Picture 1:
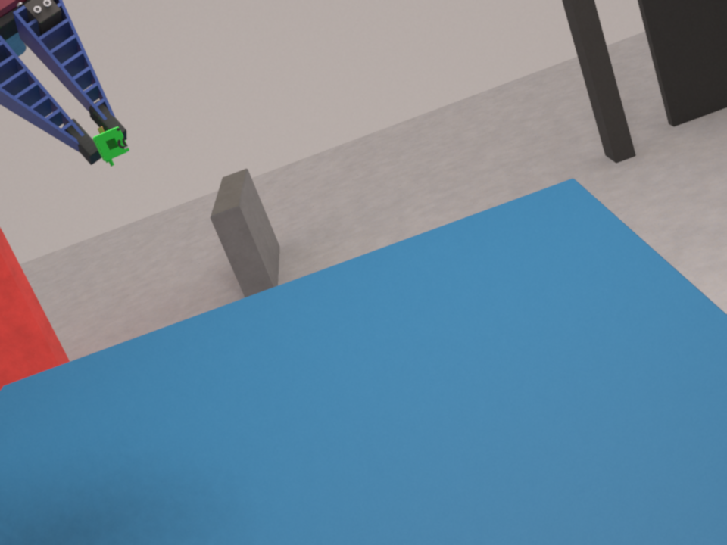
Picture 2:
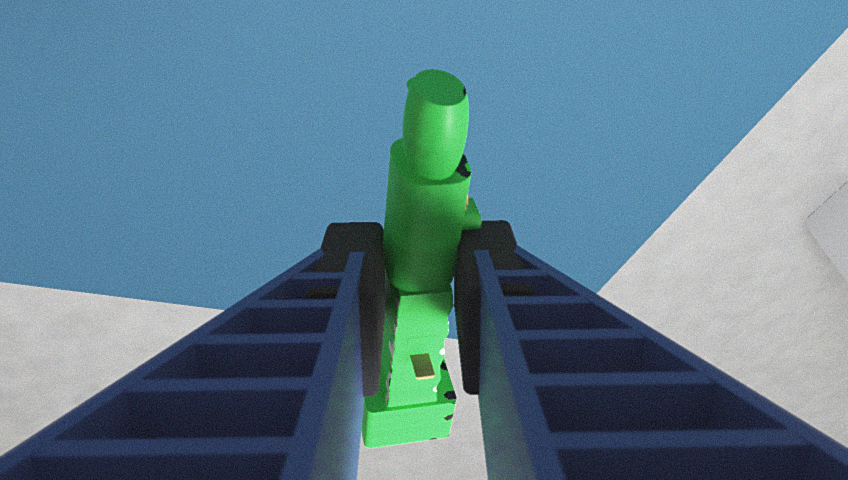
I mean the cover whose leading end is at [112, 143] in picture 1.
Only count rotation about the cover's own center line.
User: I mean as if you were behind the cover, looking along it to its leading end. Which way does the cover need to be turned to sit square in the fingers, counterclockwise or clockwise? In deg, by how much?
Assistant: Clockwise, 12 degrees
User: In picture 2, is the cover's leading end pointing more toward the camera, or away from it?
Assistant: Away
